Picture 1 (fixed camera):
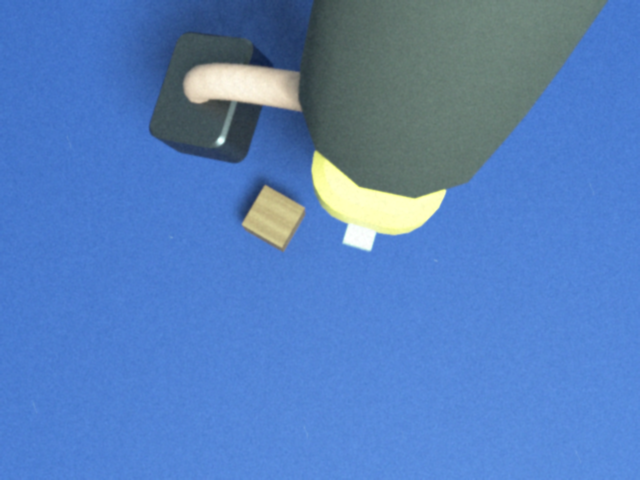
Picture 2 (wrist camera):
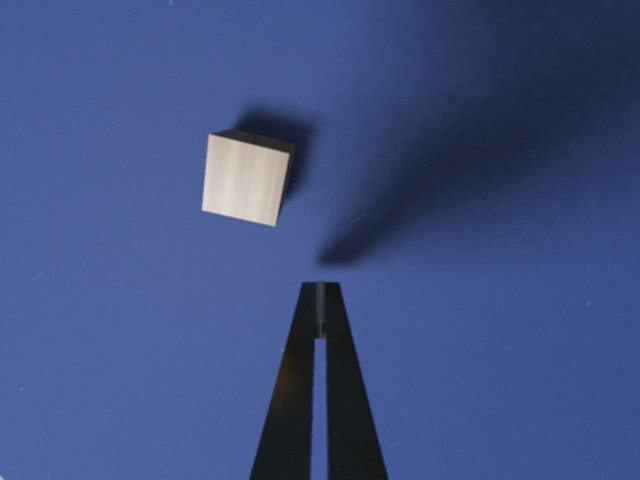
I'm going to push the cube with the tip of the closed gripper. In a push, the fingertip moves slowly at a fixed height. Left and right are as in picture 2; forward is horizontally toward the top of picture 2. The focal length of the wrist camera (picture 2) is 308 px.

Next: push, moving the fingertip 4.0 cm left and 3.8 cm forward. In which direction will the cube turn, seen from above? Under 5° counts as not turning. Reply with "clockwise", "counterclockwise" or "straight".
clockwise
